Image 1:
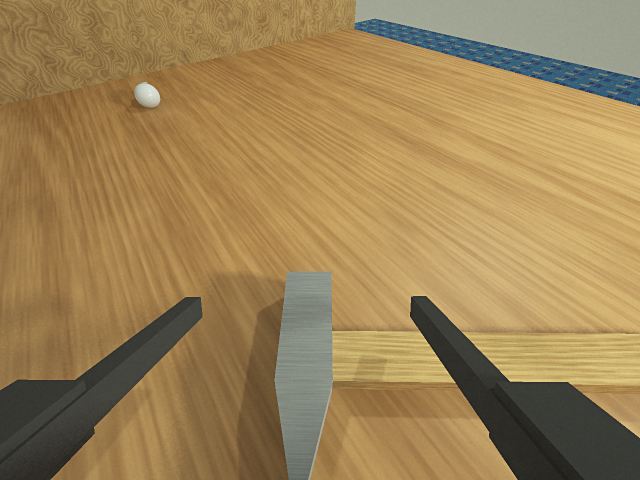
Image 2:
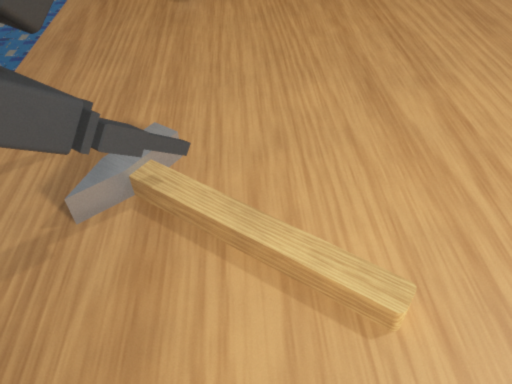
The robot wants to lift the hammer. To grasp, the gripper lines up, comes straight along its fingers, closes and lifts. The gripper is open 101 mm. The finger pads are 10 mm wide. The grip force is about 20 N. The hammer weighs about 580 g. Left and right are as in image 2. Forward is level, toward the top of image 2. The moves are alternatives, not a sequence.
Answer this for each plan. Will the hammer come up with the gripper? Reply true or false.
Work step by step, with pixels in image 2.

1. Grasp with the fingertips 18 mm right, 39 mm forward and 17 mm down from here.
Open fingertips: (128, 101) and (212, 134)
Their height above the table: 30 mm
Way in: clear.
Between the pads: nothing. They close 3 mm to the side of it.
Answer: false

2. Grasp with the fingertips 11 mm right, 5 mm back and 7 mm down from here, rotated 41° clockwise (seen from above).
Open fingertips: (144, 104) and (154, 176)
Their height above the table: 41 mm
Way in: clear.
Between the pads: nothing. They close 12 mm to the side of it.
Answer: false
